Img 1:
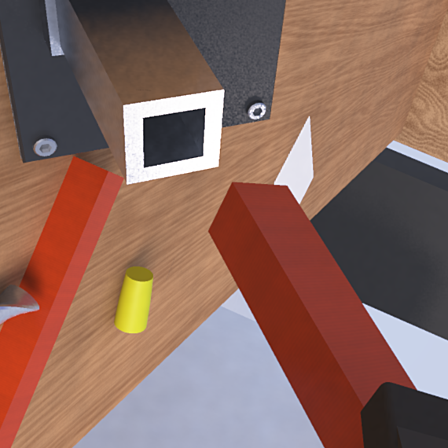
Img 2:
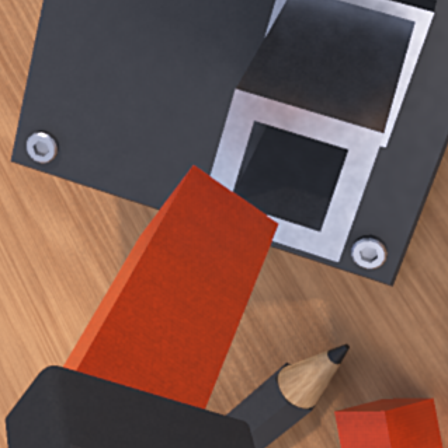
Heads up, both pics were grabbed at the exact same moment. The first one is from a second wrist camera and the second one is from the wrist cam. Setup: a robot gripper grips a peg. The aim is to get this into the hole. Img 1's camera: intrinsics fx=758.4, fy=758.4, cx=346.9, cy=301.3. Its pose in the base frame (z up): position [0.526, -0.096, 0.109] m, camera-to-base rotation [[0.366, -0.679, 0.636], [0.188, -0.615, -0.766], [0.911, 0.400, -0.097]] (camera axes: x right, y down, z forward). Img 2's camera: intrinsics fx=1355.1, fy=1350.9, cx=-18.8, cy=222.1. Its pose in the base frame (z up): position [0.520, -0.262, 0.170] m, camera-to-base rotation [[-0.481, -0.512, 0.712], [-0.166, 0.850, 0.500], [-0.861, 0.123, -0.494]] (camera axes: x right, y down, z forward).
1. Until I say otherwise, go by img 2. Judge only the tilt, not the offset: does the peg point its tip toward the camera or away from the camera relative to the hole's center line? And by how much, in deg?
0°
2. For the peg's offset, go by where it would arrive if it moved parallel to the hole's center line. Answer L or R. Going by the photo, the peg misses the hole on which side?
L
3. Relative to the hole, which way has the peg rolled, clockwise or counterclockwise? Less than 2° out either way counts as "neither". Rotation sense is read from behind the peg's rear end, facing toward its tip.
Clockwise
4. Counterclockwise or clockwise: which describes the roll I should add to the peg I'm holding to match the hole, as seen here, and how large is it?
Counterclockwise, 19°.
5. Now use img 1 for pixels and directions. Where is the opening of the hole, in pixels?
[174, 138]
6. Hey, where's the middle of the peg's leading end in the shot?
[247, 208]
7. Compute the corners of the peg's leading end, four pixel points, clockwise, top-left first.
[232, 181], [287, 185], [261, 231], [207, 231]
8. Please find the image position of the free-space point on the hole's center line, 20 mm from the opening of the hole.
[215, 212]
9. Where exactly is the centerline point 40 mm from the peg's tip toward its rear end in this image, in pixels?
[355, 391]
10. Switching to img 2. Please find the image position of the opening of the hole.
[287, 176]
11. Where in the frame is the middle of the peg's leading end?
[207, 230]
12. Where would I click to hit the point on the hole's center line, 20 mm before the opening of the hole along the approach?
[258, 247]
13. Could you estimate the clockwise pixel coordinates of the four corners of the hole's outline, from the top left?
[254, 120], [349, 149], [320, 232], [229, 202]
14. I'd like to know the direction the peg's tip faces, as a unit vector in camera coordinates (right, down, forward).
[0.35, -0.42, 0.84]
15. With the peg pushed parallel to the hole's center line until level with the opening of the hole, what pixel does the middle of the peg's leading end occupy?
[242, 160]
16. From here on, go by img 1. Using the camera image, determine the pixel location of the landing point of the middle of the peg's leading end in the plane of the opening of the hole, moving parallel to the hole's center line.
[204, 134]
